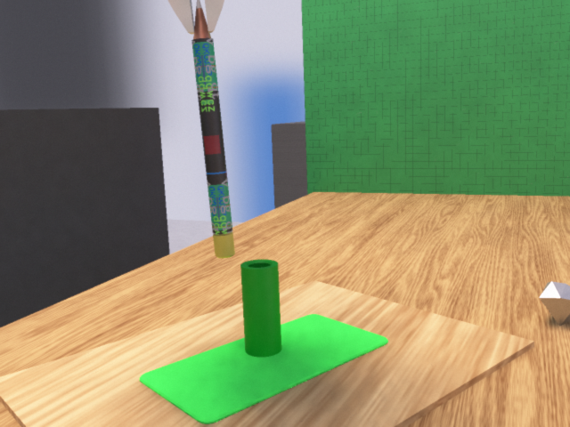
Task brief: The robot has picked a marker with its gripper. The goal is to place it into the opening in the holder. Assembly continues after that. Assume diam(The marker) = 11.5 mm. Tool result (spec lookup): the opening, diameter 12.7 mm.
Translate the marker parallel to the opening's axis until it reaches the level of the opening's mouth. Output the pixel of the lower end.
(225, 259)
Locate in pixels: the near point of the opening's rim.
(259, 267)
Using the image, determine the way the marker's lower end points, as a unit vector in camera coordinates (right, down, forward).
[0.08, 0.98, 0.17]
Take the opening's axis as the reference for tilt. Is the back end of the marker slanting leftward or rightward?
It slants leftward.
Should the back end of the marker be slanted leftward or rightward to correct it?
It should be slanted rightward.
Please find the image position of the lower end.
(225, 256)
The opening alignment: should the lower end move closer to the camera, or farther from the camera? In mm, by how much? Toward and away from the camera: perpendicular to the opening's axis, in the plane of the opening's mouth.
13.8 mm closer
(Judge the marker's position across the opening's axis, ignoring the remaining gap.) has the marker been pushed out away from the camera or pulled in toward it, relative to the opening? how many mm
pushed out away from the camera, 13.8 mm
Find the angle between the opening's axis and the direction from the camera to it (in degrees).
75.0
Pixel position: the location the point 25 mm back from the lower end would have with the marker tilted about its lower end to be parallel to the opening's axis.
(222, 213)
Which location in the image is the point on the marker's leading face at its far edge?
(225, 254)
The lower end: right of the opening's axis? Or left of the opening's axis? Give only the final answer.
left
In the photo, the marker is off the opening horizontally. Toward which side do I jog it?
The right side
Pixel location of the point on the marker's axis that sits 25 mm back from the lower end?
(220, 213)
